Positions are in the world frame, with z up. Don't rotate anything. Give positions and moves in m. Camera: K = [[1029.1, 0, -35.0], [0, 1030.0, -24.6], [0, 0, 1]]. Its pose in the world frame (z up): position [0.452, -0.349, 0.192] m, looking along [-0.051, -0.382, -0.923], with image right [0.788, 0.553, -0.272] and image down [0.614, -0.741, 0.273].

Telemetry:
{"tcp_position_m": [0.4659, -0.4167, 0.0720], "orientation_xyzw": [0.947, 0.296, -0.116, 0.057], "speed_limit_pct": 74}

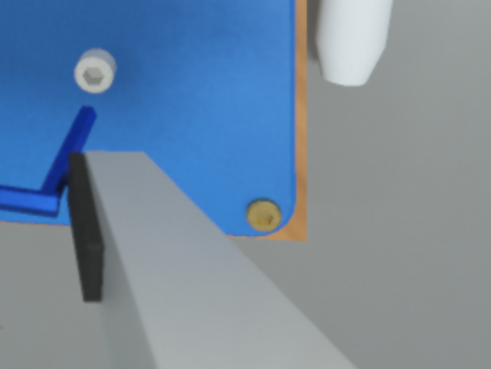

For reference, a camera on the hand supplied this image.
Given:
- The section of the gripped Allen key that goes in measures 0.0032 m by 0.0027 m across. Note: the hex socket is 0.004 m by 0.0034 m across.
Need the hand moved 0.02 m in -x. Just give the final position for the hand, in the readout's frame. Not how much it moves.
[0.4459, -0.4167, 0.0720]

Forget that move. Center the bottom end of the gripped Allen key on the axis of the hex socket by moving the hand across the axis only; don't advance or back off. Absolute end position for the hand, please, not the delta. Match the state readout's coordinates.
[0.4653, -0.4202, 0.0720]
